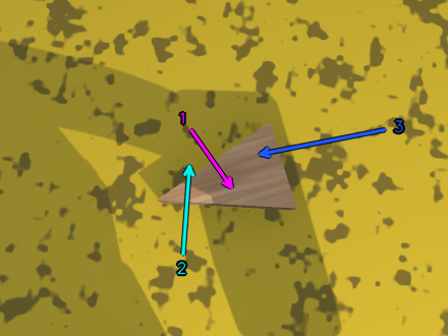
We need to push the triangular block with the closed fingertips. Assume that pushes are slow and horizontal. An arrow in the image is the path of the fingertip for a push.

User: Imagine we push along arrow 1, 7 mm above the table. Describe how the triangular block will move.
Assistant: It slides, and turns counterclockwise by about 35° (seen from above).
